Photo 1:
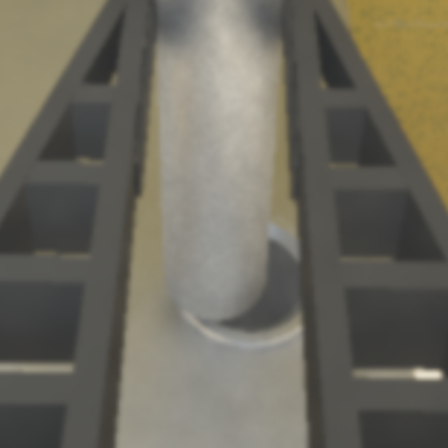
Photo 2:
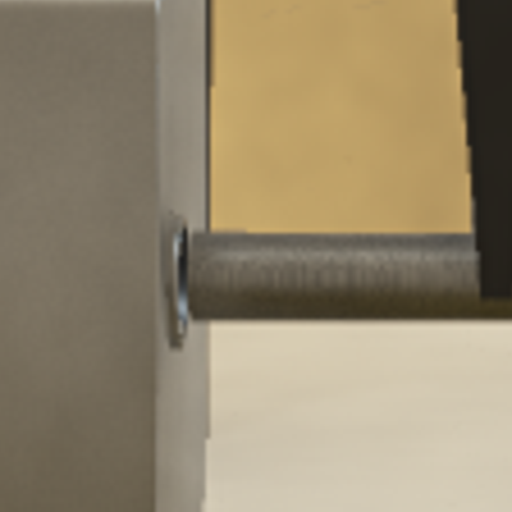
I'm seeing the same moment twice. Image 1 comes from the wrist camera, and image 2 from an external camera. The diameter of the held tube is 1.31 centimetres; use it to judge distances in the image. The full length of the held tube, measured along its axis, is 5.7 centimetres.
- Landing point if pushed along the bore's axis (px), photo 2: (186, 276)
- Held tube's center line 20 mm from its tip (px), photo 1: (217, 170)
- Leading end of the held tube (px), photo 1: (215, 273)
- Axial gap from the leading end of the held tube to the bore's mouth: 1 mm
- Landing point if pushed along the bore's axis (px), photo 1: (215, 276)
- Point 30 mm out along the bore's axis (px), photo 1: (257, 112)
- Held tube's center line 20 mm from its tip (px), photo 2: (329, 277)
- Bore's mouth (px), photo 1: (249, 273)

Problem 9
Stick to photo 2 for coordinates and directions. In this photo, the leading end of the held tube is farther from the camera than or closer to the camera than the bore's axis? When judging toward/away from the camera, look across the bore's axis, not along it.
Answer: Farther

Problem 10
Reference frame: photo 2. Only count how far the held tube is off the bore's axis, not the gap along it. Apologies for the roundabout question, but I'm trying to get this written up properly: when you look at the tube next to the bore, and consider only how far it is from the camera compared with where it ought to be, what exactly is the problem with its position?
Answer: It's too far from the camera
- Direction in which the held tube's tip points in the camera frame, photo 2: [-1.00, -0.01, -0.05]

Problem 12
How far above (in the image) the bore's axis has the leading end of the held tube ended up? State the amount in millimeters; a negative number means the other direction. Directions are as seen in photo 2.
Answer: +1
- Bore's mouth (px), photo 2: (183, 281)
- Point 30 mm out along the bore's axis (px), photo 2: (391, 282)
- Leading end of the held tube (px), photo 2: (191, 276)
